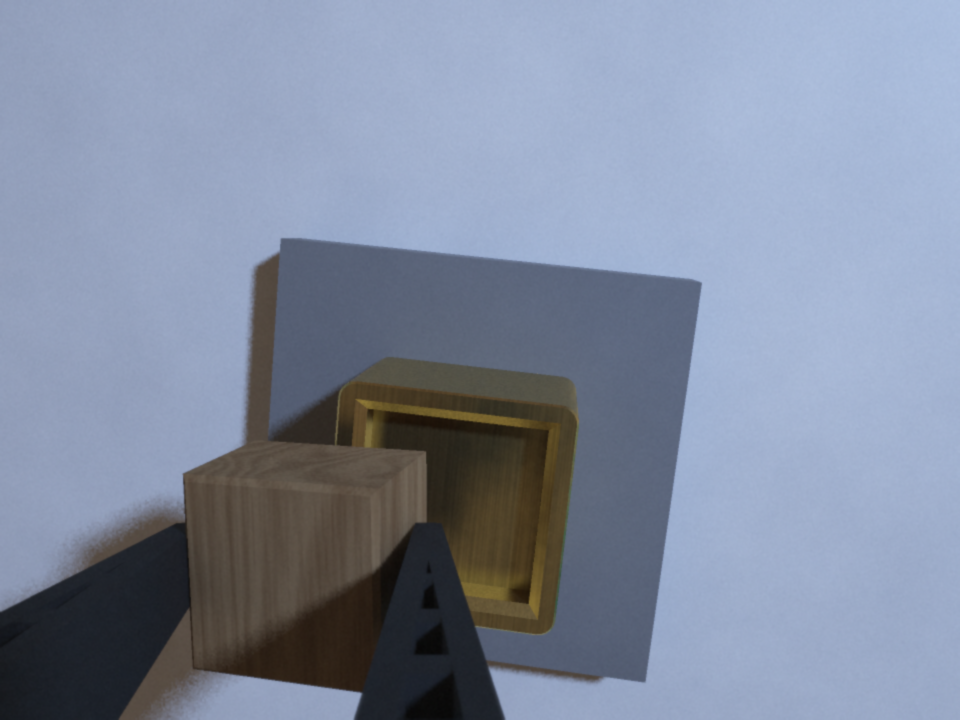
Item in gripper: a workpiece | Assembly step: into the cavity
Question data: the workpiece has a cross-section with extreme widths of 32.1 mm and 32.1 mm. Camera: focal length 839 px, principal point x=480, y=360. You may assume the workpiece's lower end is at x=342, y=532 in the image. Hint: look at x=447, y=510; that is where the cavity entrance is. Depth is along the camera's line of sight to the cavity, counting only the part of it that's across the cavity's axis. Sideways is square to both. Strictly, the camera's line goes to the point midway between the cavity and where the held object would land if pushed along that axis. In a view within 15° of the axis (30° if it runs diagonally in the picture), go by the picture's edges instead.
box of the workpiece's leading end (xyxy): [262, 444, 424, 621]
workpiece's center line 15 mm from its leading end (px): x=305, y=563
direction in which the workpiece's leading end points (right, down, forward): [0.24, -0.14, 0.96]
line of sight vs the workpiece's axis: 30.5°
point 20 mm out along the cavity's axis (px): x=431, y=549
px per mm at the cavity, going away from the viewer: 5.1
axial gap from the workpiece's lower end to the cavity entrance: 11 mm
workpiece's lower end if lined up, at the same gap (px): x=439, y=530
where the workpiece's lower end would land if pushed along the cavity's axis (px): x=357, y=512
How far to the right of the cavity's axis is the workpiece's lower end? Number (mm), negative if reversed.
-15
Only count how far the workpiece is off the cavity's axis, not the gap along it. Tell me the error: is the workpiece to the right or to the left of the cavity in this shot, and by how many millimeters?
To the left, 15 millimeters
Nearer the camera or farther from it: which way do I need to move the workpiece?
Nearer the camera.
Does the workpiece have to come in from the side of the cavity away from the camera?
Yes
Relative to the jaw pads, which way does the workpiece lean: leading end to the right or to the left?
right
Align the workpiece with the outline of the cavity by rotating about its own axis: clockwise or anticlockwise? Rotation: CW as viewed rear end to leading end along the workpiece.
clockwise
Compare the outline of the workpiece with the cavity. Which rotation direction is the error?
Counterclockwise
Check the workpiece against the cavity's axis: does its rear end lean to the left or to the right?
left
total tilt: 8.7°
